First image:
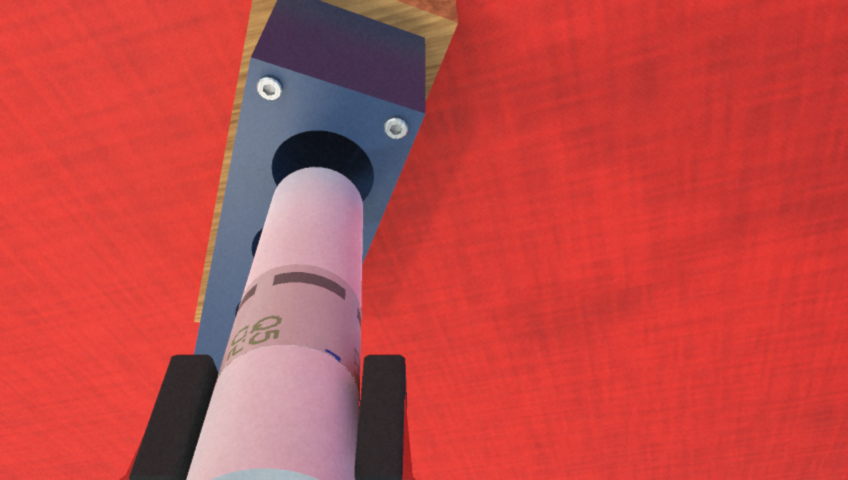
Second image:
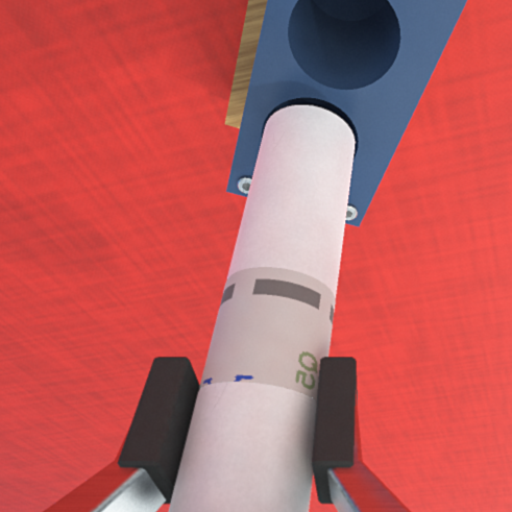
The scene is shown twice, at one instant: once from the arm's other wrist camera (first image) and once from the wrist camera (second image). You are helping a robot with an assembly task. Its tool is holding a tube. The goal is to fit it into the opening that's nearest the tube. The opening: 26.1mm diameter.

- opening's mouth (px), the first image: [323, 174]
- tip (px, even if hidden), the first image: [318, 207]
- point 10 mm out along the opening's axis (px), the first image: [318, 198]
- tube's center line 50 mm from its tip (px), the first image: [298, 329]
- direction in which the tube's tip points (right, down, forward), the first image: [-0.08, -0.50, 0.86]
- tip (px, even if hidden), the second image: [310, 136]
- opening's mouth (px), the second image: [310, 141]
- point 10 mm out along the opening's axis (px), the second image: [306, 163]
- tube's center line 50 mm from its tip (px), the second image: [277, 314]
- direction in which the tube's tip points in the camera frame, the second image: [0.08, -0.85, 0.52]
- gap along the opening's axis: 6.4 mm
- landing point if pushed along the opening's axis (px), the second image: [312, 122]
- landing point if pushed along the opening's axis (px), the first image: [321, 191]
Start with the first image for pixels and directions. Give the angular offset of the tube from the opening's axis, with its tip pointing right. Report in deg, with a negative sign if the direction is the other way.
-1.1
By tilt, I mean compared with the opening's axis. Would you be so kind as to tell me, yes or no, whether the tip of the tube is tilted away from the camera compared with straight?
Yes
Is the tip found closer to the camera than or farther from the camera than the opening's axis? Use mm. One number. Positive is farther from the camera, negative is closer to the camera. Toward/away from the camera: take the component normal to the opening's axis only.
5.7
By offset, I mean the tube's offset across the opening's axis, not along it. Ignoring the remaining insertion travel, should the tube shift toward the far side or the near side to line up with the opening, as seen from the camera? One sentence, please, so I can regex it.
It should shift toward the near side.
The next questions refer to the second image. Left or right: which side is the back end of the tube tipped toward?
Left
